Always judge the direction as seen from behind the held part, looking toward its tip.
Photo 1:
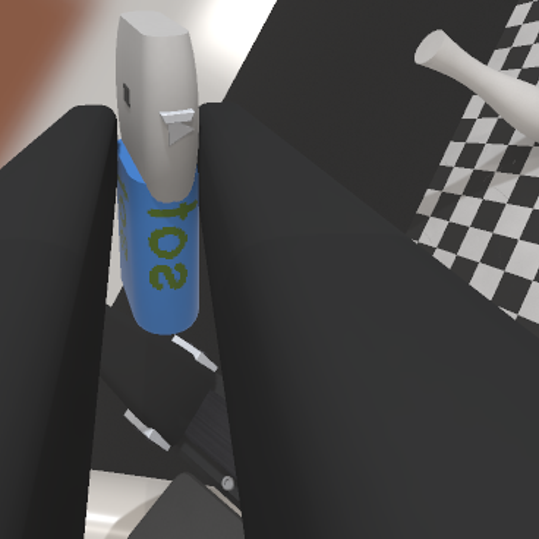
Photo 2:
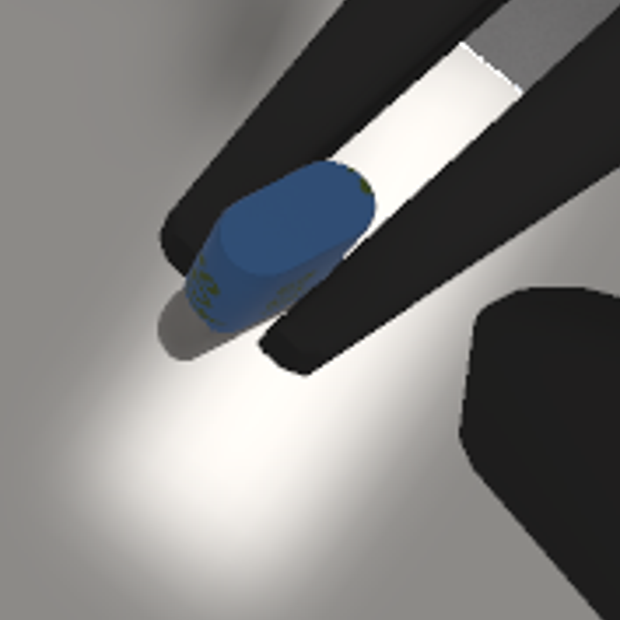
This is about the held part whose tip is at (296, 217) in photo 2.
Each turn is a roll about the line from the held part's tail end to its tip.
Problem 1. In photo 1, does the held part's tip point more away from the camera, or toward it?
Away
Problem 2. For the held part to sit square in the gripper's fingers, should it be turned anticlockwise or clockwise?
Clockwise
